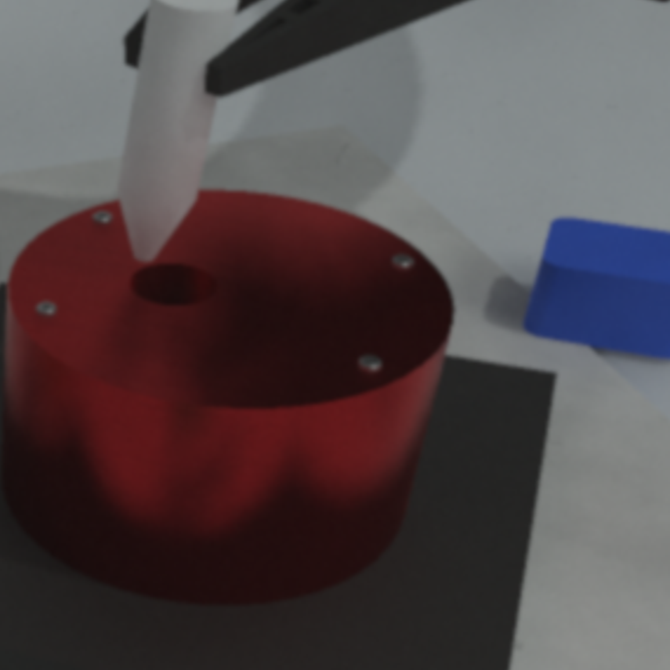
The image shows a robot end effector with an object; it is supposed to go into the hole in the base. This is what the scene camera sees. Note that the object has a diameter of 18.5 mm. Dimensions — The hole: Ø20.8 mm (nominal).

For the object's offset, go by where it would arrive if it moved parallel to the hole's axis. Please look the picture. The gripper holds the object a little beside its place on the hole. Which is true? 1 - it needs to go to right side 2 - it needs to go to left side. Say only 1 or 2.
1

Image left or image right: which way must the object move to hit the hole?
Image right

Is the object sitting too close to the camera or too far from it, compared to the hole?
Too far

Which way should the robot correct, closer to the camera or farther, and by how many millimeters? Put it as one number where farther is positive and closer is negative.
-5 mm

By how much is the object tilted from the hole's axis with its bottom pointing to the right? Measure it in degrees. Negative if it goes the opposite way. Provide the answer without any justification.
-5

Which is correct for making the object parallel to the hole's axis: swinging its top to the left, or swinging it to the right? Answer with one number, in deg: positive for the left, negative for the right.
5

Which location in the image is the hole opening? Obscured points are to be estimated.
[173, 284]

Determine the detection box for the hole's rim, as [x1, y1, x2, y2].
[129, 262, 217, 305]

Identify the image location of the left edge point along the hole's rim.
[129, 281]

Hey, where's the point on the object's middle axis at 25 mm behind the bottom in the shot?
[163, 158]

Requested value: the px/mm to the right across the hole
4.2

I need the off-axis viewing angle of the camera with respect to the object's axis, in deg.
63

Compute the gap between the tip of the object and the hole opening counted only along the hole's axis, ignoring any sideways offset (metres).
0.004

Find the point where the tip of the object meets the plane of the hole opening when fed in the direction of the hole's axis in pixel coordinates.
[142, 271]

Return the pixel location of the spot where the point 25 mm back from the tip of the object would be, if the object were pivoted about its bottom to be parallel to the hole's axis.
[153, 158]
